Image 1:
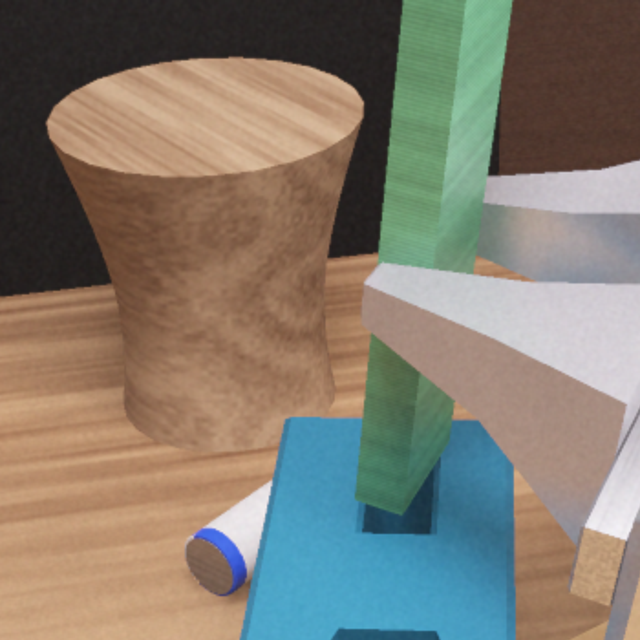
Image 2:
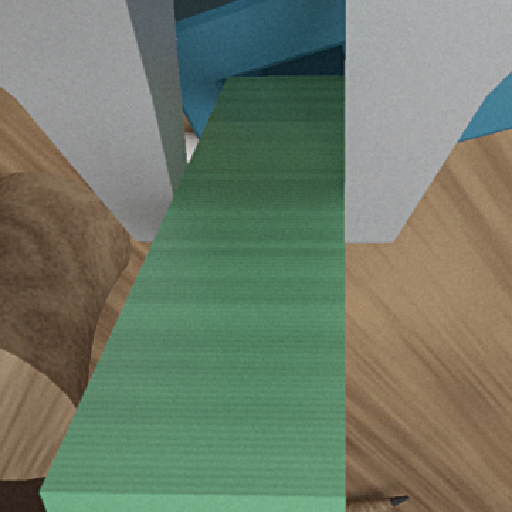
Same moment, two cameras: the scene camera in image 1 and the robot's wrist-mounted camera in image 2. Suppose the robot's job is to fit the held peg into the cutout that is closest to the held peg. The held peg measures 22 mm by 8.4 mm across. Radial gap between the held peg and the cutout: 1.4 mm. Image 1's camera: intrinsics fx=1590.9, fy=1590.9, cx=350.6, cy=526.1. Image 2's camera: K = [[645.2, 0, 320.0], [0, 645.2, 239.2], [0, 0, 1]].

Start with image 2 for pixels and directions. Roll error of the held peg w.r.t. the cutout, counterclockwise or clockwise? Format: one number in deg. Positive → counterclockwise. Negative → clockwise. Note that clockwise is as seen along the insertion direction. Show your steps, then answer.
Across its leading end, its midline runs from [229, 97] to [344, 97]
Matched to the cutout, that would run from [234, 114] to [341, 79]
So it's rolled about 18° clockwise
Answer: -18
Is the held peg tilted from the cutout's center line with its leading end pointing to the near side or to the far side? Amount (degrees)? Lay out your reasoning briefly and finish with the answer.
If it were straight, the held peg would be seen about 29° from end-on
It's seen about 21° from end-on
Its tail end leans 29 - 21 = 8° to the near side, so its leading end points to the far side
Answer: Far side, 8°
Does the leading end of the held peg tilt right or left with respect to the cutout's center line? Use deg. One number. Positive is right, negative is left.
0
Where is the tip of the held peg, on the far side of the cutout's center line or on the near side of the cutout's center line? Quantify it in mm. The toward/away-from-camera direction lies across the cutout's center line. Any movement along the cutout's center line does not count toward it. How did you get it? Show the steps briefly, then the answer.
Image 2: leading end at [287, 97], cutout at [289, 91]
Image 1: leading end at [403, 470], cutout at [399, 487]
Let g be the gap along the axis, d the offset away from image 2's camera, and s the offset to the right in image 2
s ≈ -0.3 mm
In image 2 it looks 1.2 mm out along the axis: 0.47 g + 0.88 d = 1.2
In image 1 it looks 2.8 mm out along the axis: 0.83 g + 0.33 d - 0.46 s = 2.8
Solving: g = 3.4 mm, d = -0.4 mm
Answer: Near side, 0.4 mm
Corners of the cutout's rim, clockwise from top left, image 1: [371, 446], [435, 447], [430, 531], [361, 529]
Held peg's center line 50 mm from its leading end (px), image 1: [435, 204]
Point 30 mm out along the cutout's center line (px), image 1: [397, 329]
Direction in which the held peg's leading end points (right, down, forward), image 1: [-0.07, 0.76, 0.65]
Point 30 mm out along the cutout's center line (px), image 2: [270, 179]
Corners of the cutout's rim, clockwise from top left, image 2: [220, 84], [340, 46], [359, 98], [244, 131]
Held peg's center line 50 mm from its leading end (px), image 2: [257, 240]
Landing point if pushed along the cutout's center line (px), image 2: [288, 89]
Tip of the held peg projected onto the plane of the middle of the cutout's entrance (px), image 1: [403, 487]
